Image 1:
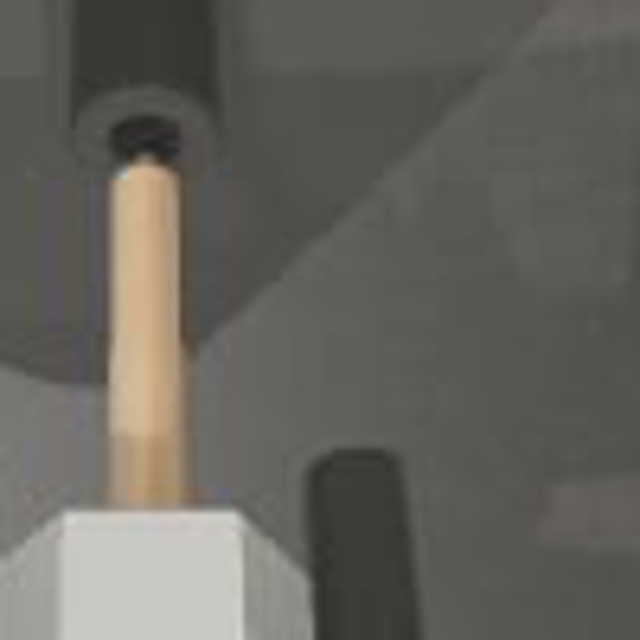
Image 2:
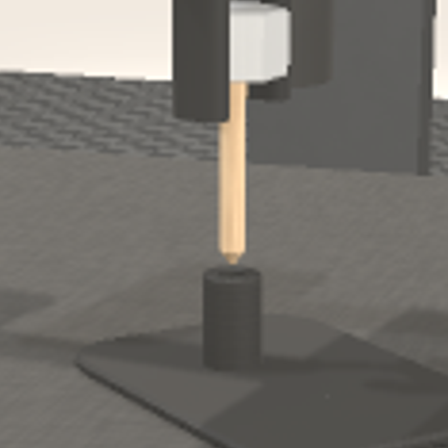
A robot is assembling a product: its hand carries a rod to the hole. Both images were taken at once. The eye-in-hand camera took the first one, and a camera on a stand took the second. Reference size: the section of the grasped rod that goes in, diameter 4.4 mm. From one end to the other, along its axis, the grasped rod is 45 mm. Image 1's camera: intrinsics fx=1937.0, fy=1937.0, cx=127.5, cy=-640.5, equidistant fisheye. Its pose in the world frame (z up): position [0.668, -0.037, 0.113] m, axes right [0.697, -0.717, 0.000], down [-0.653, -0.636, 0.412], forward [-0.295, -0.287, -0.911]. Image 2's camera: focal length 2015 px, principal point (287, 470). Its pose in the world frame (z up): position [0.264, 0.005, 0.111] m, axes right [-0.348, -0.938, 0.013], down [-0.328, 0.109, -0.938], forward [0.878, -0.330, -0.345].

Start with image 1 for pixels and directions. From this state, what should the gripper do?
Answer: It's lined up and straight, so push it straight in.
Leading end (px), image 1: (144, 158)
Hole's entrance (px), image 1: (145, 141)
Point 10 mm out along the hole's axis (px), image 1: (146, 250)
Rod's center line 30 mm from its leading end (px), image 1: (146, 524)
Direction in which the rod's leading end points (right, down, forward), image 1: [0.00, -0.42, 0.91]
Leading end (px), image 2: (232, 264)
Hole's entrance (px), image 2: (232, 272)
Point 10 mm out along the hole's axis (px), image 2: (232, 217)
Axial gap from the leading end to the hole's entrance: 1.6 mm
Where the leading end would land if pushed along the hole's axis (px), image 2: (232, 272)
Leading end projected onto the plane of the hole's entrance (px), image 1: (144, 141)
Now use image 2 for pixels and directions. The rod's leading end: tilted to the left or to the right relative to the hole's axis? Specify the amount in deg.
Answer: 0°
